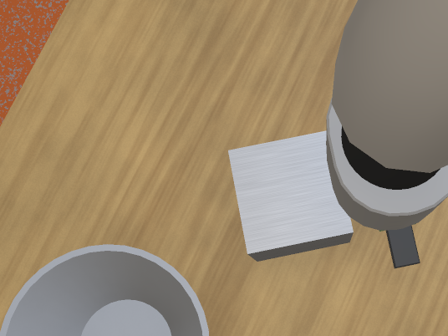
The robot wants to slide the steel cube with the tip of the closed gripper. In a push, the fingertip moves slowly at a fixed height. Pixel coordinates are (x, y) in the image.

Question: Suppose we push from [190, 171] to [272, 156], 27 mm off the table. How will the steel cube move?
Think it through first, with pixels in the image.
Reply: In the image, it goes mostly right.
The center of mass is at [292, 199].
The push's line passes above the center of mass.
Pushing right, above the center of mass, turns it clockwise.
Answer: It slides, and turns clockwise by about 20° (seen from above).
